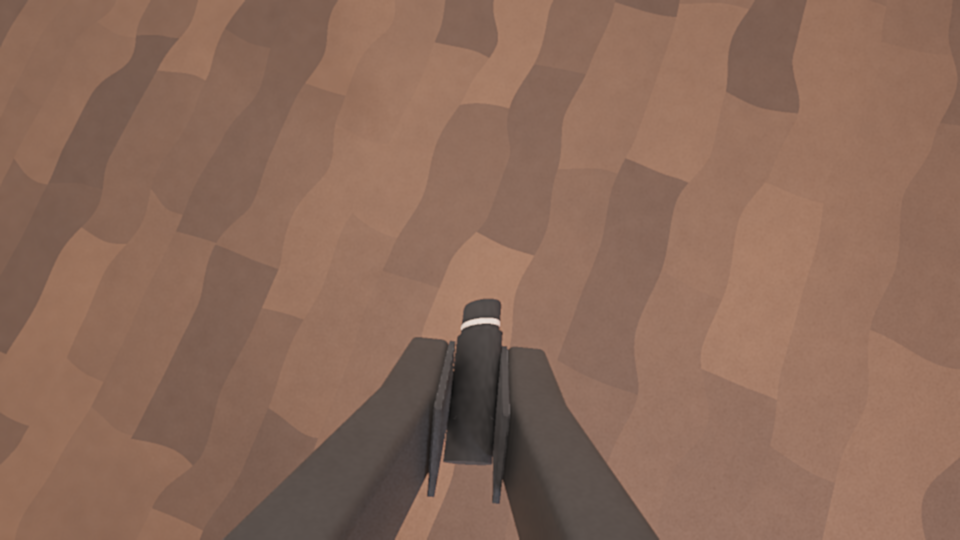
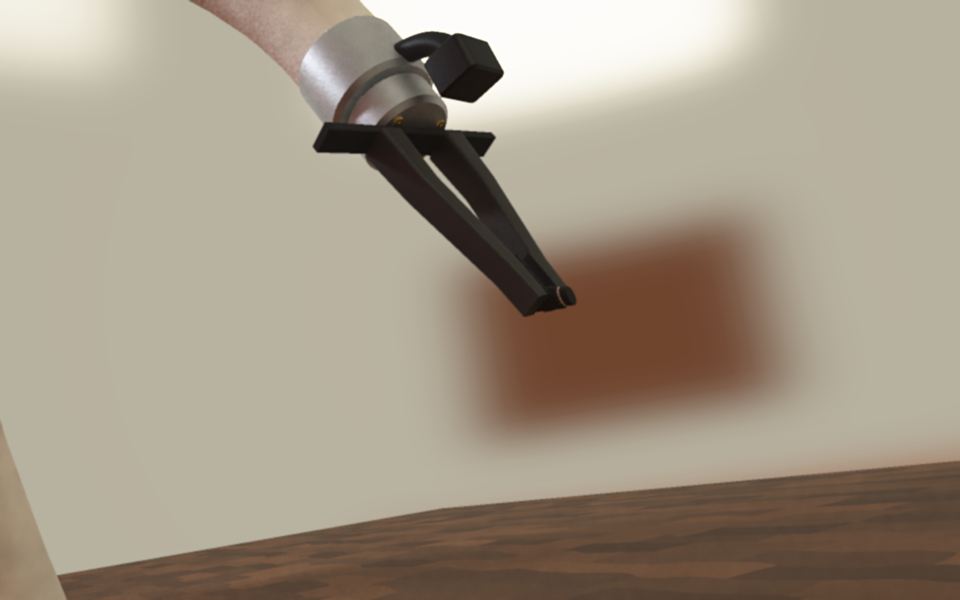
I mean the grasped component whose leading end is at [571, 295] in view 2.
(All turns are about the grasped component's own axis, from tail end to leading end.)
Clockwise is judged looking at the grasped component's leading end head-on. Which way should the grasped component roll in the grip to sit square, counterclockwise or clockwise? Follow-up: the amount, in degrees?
31.7 degrees clockwise
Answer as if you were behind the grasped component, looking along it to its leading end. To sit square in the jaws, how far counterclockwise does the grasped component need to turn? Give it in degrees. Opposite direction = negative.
+31.7
